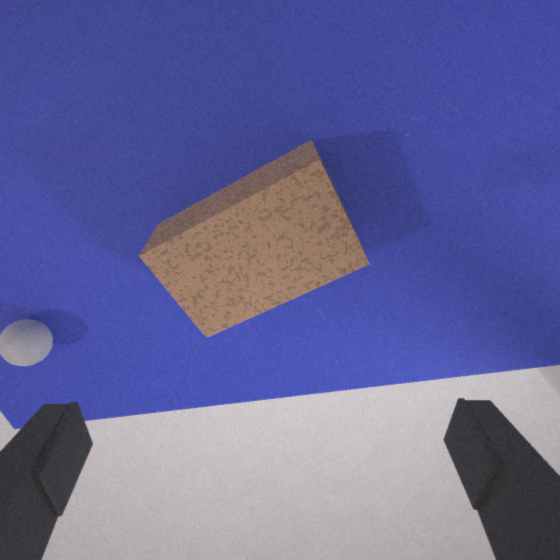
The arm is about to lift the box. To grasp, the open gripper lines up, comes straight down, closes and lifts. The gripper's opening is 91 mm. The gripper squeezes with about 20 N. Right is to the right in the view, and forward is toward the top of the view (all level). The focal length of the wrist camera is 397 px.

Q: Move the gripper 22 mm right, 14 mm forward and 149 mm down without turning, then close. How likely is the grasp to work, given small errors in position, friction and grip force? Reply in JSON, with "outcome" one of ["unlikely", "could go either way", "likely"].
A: {"outcome": "unlikely"}

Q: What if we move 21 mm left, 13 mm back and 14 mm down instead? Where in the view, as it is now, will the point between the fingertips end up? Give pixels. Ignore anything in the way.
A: (199, 411)

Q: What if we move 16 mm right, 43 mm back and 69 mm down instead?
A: (306, 357)
